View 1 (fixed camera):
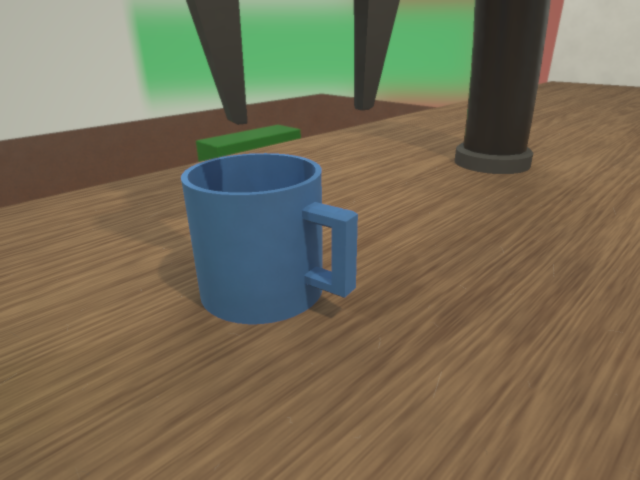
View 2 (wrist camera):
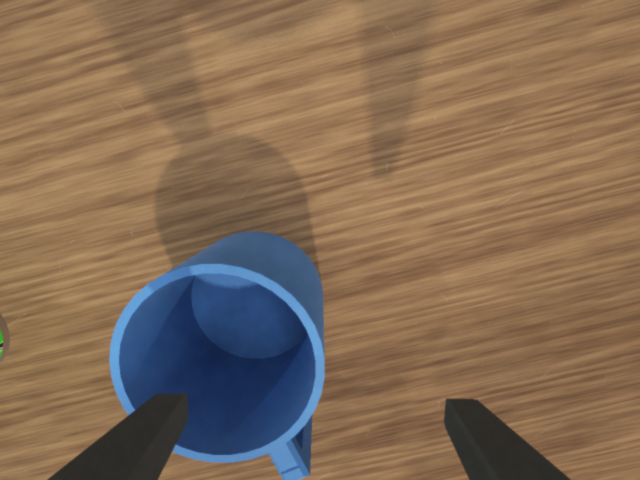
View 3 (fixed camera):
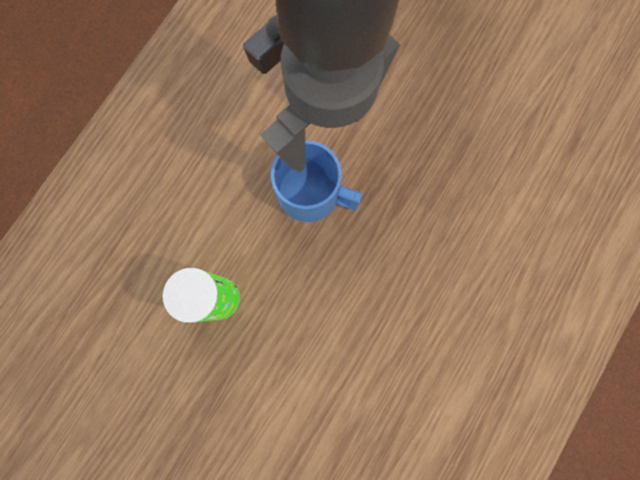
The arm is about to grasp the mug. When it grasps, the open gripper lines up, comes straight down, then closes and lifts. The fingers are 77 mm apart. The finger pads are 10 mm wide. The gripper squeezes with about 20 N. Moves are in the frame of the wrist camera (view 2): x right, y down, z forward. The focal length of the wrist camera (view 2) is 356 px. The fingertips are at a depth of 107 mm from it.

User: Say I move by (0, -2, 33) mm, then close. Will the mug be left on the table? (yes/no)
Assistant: no

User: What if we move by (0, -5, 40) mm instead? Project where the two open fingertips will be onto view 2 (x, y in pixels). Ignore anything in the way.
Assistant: (223, 348) and (410, 352)

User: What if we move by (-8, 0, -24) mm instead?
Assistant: (114, 454) and (447, 460)

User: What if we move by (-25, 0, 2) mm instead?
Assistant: (109, 401) and (360, 406)

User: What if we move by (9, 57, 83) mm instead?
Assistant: (262, 440) and (406, 443)

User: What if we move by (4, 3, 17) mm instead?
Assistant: (217, 392) and (438, 396)

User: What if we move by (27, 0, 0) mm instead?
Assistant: (279, 405) and (536, 410)

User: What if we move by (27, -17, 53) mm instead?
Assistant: (291, 312) and (463, 315)
